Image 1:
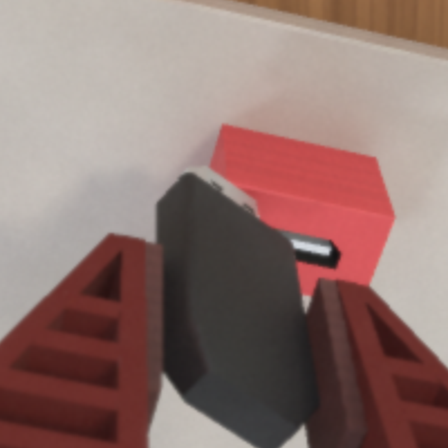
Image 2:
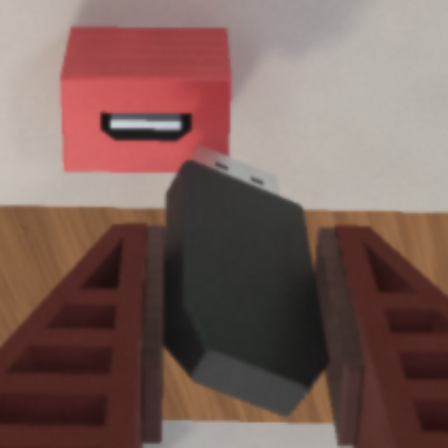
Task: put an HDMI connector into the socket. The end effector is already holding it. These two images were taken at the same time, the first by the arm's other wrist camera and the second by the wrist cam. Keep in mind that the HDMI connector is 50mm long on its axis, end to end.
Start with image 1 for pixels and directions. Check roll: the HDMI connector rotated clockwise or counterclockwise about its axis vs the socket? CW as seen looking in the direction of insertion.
clockwise
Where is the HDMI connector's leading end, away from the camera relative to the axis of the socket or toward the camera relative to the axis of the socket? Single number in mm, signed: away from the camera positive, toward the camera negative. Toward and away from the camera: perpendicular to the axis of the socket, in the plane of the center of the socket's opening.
-12.0
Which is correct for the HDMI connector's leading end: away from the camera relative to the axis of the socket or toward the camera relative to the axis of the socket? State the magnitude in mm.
12.0 mm toward
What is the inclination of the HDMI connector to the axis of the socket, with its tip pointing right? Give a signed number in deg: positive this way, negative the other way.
0
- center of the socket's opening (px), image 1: (296, 247)
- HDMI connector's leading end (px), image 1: (222, 192)
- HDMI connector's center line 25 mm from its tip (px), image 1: (230, 287)
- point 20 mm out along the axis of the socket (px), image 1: (309, 324)
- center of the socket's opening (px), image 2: (145, 127)
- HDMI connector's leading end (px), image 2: (232, 170)
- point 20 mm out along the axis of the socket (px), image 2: (141, 194)
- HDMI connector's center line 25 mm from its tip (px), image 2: (239, 262)
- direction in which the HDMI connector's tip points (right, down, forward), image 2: [0.04, -0.43, 0.90]
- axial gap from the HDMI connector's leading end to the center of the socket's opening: 1.0 mm
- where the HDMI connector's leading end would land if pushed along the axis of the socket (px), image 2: (231, 167)
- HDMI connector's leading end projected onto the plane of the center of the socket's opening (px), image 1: (221, 189)
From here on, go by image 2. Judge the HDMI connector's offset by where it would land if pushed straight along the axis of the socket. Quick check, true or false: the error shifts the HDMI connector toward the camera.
False
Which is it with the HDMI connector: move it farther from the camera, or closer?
Move it closer to the camera, 7.7 mm.
